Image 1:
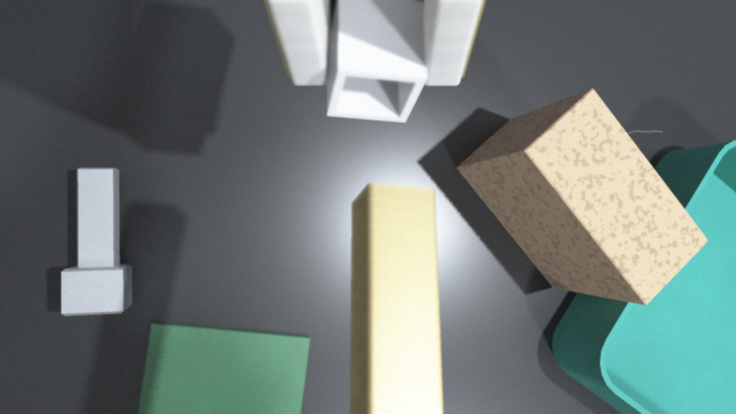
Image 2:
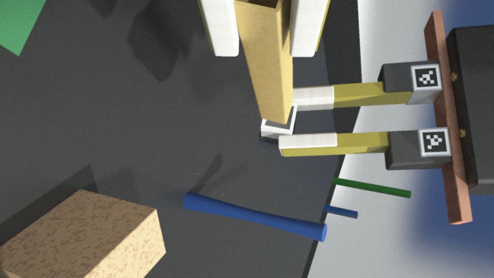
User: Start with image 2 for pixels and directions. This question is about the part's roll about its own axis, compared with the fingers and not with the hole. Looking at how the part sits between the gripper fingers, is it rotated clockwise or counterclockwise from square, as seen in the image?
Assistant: Clockwise
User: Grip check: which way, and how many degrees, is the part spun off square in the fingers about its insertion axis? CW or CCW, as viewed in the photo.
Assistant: CW 15°
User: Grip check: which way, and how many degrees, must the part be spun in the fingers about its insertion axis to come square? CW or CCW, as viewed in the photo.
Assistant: CCW 15°
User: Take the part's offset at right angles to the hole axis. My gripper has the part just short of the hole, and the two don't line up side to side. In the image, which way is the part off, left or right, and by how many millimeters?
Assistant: Left, 2 mm
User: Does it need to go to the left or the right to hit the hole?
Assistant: right
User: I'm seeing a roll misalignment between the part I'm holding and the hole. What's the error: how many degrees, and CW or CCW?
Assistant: 5° CW
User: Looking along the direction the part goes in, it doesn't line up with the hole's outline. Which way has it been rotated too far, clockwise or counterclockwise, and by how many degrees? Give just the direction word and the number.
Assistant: clockwise 5
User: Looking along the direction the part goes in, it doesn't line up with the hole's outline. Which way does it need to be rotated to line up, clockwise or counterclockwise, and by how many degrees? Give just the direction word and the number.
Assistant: counterclockwise 5
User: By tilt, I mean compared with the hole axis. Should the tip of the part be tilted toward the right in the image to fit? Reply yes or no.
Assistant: no
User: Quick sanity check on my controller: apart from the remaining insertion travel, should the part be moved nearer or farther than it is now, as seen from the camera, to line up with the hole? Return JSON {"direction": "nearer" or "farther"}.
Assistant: {"direction": "farther"}
